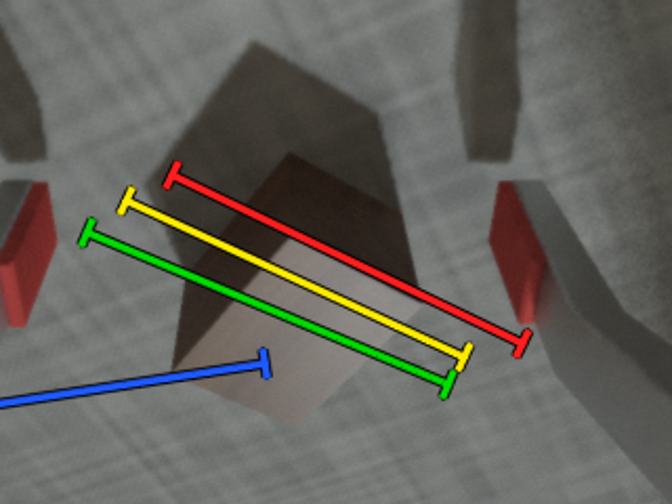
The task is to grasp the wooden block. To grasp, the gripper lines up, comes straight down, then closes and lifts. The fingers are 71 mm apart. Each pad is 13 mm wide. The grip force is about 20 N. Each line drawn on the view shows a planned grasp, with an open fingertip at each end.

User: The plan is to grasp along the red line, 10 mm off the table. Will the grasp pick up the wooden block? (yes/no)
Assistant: yes
